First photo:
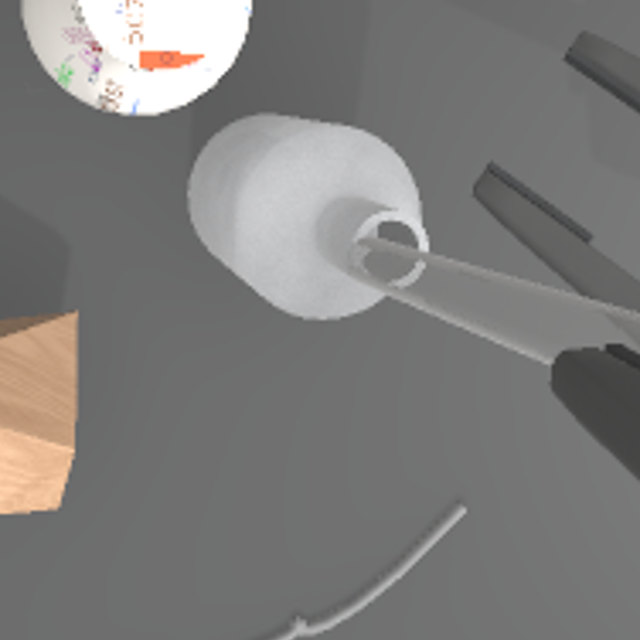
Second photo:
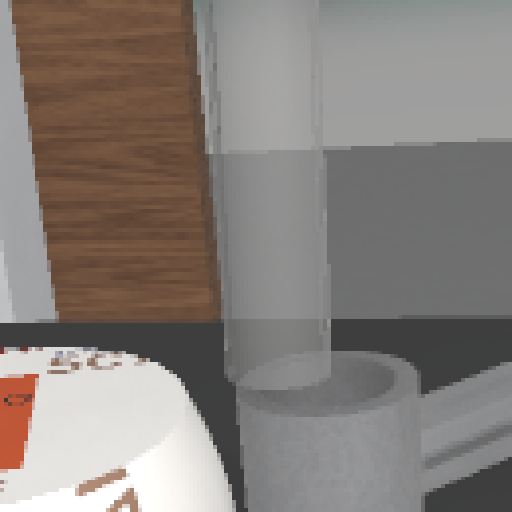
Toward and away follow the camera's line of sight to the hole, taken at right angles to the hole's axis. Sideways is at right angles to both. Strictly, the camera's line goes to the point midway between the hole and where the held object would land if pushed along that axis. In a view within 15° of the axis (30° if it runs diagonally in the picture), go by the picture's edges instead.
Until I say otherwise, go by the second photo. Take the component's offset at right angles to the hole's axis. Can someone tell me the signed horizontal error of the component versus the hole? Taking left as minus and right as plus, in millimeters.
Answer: -5 mm
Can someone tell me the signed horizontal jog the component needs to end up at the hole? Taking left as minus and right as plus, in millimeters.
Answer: +5 mm
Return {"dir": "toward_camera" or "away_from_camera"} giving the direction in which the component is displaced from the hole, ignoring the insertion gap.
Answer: {"dir": "away_from_camera"}
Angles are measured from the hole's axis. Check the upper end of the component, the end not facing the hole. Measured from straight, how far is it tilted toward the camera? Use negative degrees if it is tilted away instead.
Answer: -2.4°
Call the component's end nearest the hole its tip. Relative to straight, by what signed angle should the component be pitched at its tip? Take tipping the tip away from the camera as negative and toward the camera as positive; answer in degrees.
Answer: -2.4°
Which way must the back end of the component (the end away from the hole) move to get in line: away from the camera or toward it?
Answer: Toward it
